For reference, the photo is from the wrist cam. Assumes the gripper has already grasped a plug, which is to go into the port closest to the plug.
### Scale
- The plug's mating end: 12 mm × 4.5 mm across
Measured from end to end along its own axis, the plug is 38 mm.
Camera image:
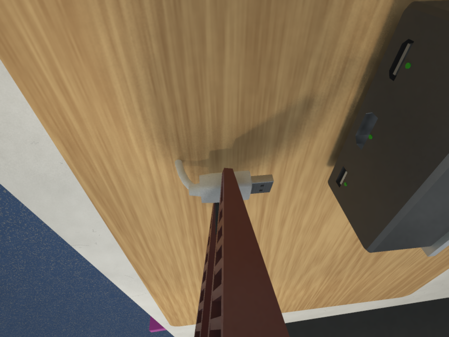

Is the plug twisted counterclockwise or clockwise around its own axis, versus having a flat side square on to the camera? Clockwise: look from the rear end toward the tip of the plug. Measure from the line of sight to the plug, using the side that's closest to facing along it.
Counterclockwise
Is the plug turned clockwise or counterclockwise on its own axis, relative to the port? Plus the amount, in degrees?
Clockwise, 12°
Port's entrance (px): (341, 177)
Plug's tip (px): (271, 183)
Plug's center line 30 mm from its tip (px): (215, 188)
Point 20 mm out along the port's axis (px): (306, 179)
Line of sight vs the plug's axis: 75°
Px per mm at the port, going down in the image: 1.8
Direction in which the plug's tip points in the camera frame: [0.99, -0.08, 0.08]
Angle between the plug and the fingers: 85°
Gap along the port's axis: 40.2 mm
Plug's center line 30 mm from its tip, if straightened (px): (215, 187)
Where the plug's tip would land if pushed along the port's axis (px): (341, 177)
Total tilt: 1°
